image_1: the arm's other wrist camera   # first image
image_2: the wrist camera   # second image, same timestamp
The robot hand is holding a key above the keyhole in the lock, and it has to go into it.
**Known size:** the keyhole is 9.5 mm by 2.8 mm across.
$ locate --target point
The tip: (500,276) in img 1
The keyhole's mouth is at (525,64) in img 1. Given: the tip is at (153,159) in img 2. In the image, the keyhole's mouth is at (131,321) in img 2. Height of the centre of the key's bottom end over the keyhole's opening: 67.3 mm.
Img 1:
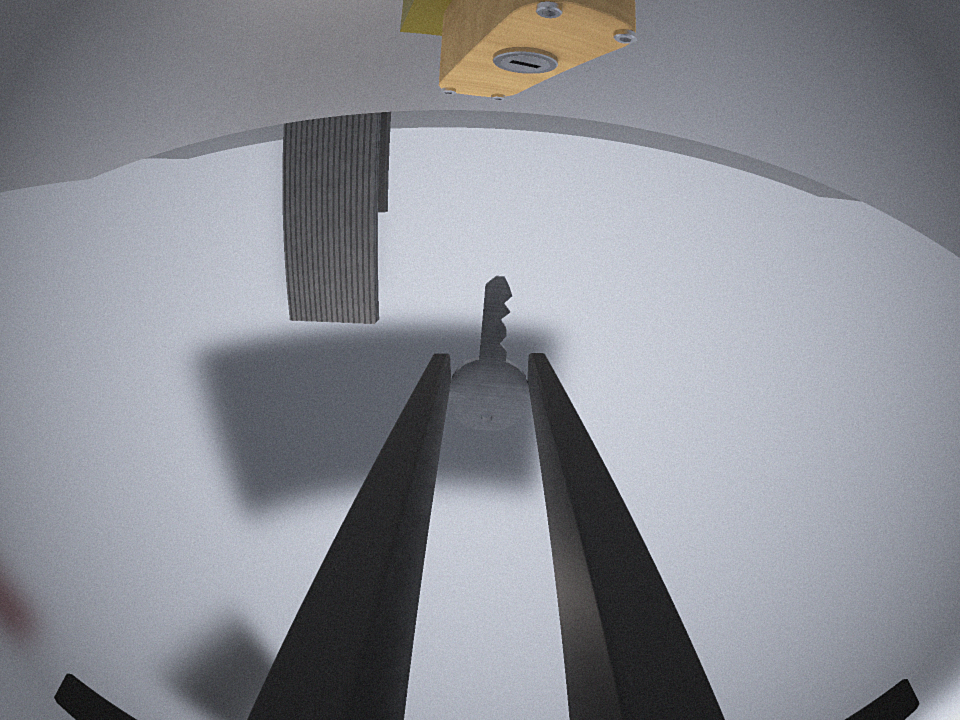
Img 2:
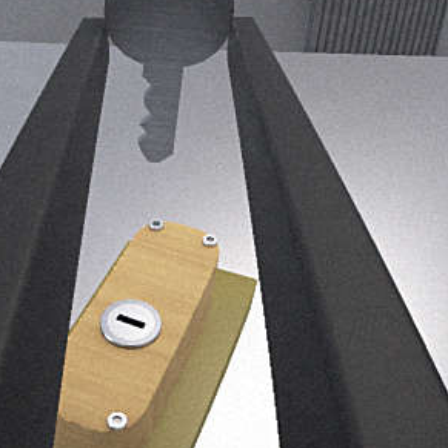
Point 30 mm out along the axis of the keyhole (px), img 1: (520,155)
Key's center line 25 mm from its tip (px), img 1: (493,352)
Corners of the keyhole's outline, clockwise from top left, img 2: (119,313), (146,323), (143,329), (115,319)
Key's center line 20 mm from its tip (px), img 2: (160,90)
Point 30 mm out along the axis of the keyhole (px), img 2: (133,258)
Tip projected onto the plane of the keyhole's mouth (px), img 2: (143,326)
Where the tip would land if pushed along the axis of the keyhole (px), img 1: (512,61)
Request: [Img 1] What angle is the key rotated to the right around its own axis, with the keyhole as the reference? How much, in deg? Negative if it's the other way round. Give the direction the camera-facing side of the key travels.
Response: -21
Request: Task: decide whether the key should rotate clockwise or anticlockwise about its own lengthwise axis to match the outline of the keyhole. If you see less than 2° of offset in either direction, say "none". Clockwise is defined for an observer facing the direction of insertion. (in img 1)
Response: Clockwise
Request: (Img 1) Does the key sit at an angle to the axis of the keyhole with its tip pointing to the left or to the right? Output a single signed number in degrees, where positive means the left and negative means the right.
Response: -2
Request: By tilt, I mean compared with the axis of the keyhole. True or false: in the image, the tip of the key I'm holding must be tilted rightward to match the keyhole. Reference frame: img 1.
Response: False
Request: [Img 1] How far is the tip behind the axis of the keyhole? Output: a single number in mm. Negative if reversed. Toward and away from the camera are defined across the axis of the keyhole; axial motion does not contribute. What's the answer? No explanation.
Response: -2.0
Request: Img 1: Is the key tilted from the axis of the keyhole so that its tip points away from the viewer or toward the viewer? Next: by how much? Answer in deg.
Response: 1° away
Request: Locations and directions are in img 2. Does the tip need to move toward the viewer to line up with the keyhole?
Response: No
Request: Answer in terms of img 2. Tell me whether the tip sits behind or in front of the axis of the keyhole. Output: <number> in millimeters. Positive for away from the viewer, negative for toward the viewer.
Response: -1.8
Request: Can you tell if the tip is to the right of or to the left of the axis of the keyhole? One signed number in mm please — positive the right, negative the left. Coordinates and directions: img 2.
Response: 4.0
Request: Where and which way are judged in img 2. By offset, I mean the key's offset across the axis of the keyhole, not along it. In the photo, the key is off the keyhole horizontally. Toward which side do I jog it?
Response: The left side
